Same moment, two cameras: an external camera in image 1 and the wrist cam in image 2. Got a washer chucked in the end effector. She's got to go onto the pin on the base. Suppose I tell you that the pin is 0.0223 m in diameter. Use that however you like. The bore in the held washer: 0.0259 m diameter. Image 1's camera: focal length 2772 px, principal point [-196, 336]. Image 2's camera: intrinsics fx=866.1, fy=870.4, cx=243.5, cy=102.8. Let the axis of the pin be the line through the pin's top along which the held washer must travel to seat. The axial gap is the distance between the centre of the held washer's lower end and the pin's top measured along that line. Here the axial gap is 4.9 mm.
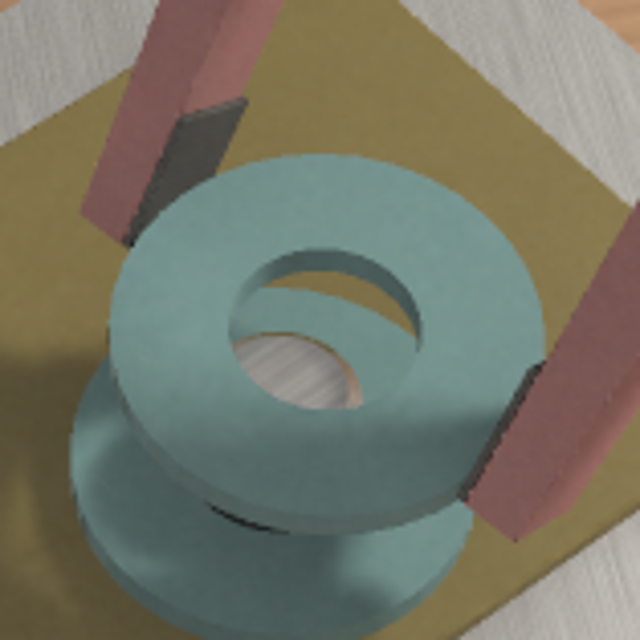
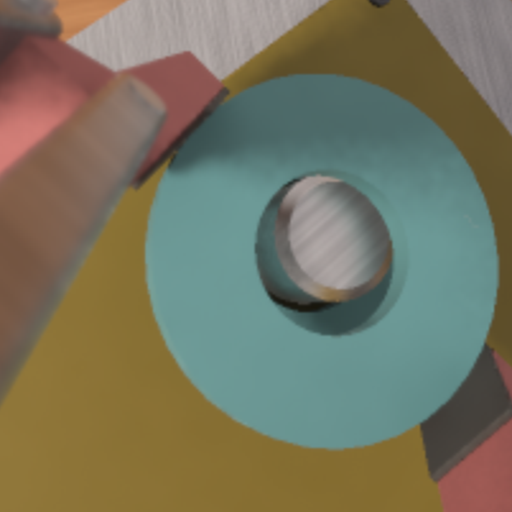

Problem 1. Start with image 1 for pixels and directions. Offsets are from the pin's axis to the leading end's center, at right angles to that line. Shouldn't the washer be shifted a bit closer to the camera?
Yes
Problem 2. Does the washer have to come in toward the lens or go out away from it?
in
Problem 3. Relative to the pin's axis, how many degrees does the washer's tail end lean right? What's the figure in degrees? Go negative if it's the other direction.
-1
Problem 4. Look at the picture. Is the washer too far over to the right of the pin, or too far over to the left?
right
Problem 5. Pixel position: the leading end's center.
[322, 349]
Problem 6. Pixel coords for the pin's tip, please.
[281, 390]
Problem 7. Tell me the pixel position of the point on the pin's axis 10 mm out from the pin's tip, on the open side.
[286, 351]
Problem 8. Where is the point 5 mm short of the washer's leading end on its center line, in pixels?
[324, 330]
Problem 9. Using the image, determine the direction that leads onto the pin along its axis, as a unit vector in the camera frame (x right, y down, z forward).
[0.08, 0.55, 0.83]
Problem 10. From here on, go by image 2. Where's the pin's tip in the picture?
[339, 234]
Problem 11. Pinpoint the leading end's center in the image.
[321, 254]
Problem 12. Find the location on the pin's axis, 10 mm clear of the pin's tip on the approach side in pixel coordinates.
[362, 228]
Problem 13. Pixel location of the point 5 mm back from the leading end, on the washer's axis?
[332, 251]
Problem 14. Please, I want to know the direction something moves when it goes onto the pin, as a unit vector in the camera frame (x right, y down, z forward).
[-0.26, 0.23, 0.94]
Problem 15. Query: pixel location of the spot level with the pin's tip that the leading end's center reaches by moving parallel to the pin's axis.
[311, 256]
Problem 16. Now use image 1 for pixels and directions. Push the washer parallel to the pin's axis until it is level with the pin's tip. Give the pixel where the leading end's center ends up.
[319, 368]
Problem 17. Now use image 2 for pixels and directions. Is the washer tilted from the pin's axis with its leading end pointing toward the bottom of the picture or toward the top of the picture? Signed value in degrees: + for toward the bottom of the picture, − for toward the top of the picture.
+1
